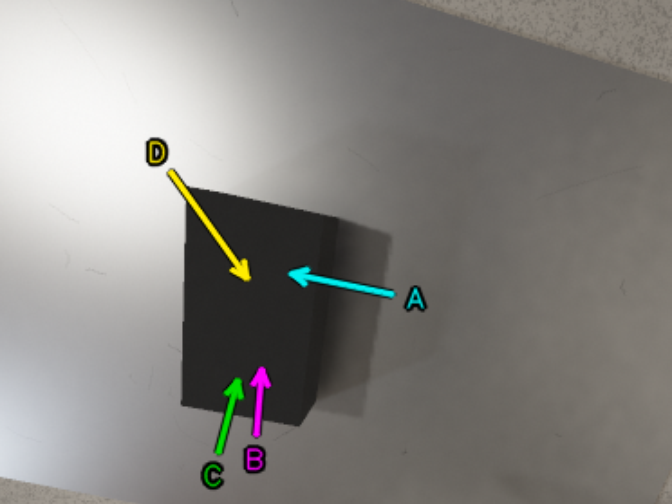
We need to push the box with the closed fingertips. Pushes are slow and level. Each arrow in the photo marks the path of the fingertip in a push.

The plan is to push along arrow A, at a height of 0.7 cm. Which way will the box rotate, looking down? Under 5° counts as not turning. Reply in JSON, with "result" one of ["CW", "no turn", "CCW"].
{"result": "CCW"}
